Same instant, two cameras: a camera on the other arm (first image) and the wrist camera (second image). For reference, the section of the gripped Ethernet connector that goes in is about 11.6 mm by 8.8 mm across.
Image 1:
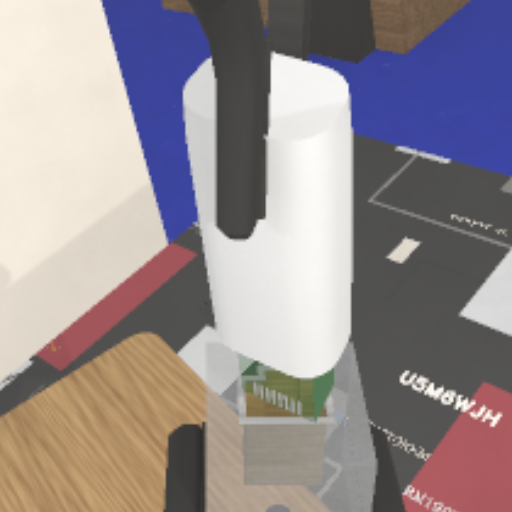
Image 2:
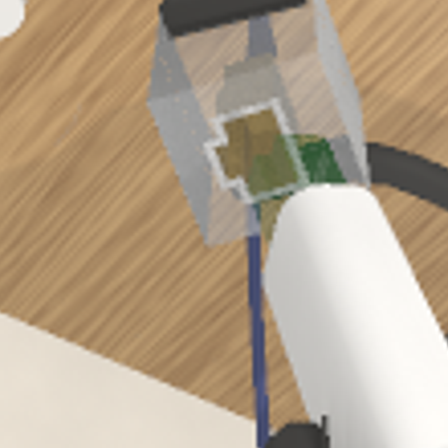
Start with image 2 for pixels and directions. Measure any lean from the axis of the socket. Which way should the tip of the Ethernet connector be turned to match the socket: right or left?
Right
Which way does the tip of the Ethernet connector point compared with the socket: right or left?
Left
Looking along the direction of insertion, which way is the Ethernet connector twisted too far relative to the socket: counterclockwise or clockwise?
clockwise
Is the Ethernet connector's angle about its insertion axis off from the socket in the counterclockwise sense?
No.
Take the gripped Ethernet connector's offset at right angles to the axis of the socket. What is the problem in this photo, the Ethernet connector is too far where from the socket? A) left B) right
B
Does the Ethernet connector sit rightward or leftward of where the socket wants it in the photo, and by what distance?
Rightward, 3.8 mm
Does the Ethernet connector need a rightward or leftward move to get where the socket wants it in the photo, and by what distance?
Leftward, 3.8 mm
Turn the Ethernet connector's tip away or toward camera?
away
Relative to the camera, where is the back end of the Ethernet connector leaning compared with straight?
Away from the camera
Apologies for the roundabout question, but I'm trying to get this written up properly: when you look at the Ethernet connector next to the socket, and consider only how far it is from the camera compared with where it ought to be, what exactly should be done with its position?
Move it farther from the camera
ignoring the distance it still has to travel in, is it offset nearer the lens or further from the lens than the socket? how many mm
nearer the lens, 1.1 mm
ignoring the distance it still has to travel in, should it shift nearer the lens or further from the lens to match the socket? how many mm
further from the lens, 1.1 mm
